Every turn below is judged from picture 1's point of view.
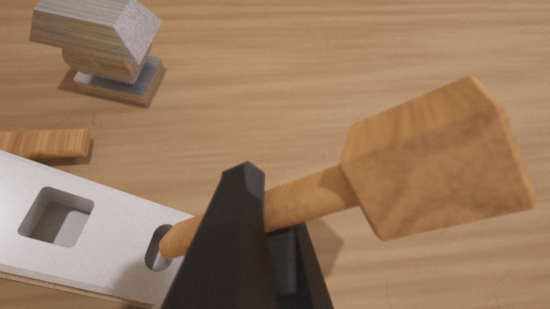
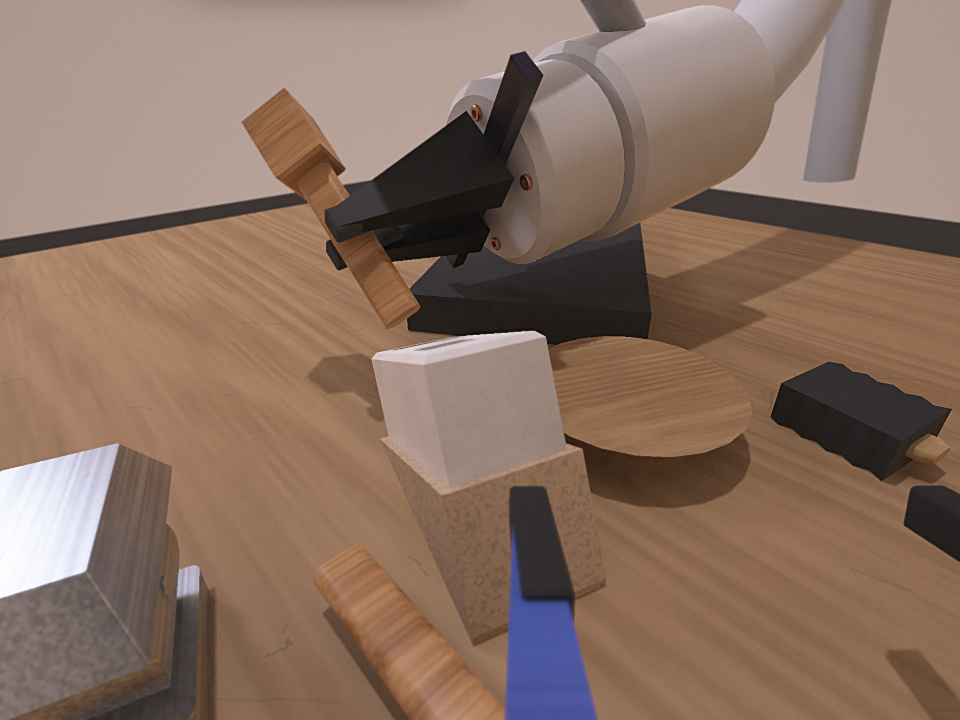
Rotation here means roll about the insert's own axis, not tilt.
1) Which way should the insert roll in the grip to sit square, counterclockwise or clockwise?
counterclockwise

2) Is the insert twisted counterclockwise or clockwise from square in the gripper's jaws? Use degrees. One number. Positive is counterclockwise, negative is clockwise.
-30
